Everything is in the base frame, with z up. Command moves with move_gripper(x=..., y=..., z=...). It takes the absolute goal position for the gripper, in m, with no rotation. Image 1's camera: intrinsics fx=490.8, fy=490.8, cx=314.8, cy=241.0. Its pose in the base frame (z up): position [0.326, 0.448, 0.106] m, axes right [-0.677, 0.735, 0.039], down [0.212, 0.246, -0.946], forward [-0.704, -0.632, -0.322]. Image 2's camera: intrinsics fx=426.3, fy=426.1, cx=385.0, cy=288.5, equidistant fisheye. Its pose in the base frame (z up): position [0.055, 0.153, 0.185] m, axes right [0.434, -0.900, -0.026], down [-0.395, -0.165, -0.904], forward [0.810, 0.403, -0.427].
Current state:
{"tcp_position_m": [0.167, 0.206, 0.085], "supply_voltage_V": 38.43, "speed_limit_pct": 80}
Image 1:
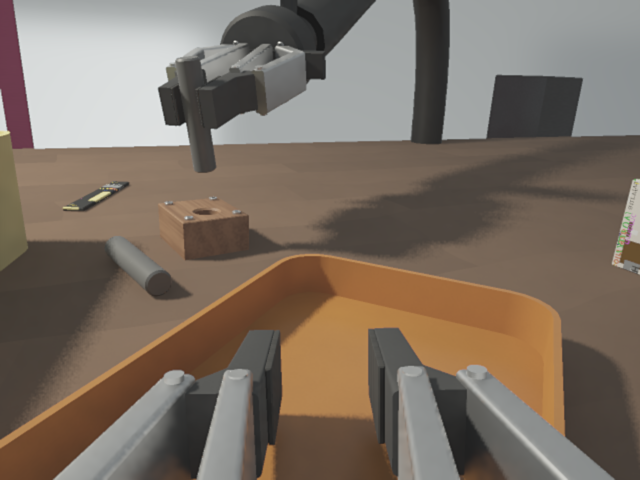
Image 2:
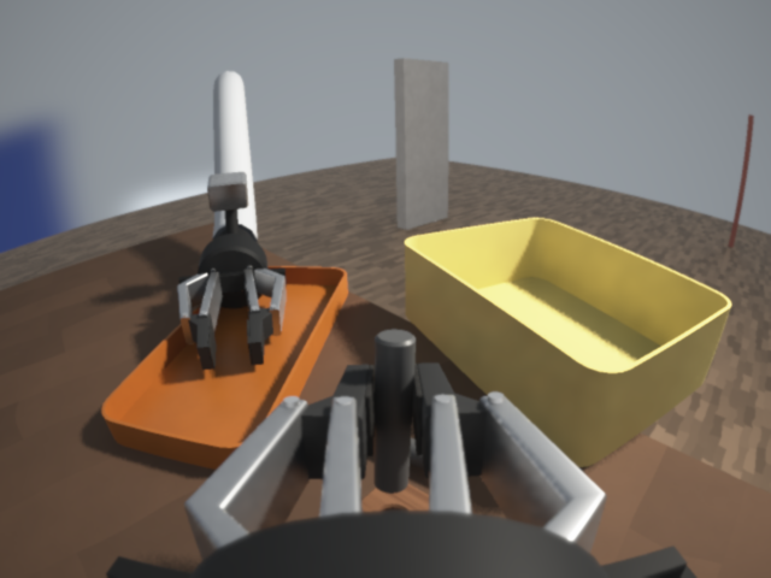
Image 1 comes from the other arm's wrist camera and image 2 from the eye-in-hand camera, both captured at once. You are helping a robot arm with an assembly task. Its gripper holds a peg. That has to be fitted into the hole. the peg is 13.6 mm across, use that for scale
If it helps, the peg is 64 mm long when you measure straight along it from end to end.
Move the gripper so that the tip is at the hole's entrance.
move_gripper(x=0.167, y=0.206, z=0.059)
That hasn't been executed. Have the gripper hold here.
move_gripper(x=0.167, y=0.206, z=0.085)
